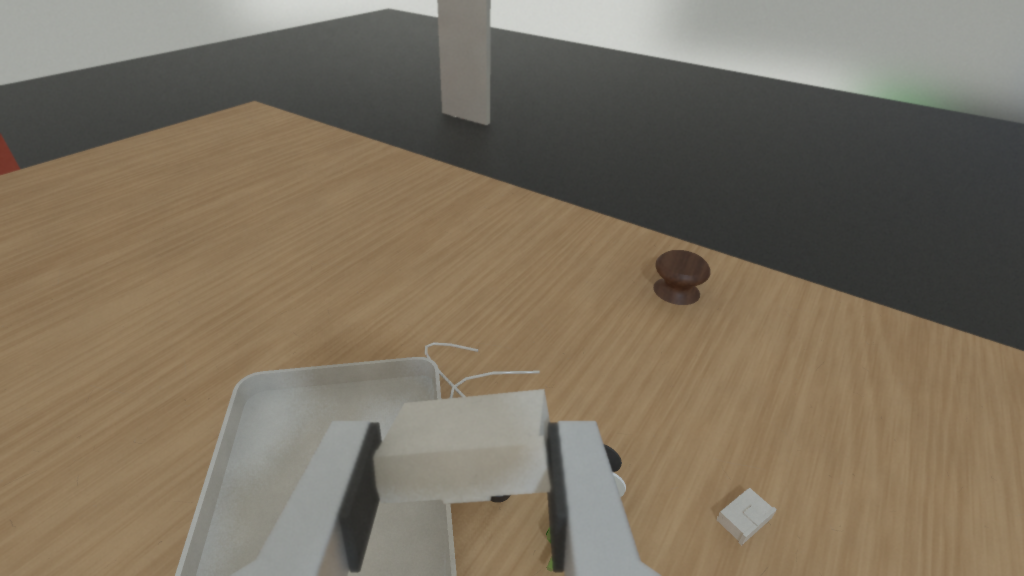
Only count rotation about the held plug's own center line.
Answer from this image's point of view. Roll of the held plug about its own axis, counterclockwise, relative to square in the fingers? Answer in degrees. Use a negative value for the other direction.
10

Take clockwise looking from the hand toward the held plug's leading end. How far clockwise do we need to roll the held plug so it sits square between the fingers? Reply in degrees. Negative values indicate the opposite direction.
10

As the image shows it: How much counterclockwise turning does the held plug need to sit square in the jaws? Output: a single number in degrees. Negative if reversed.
-10
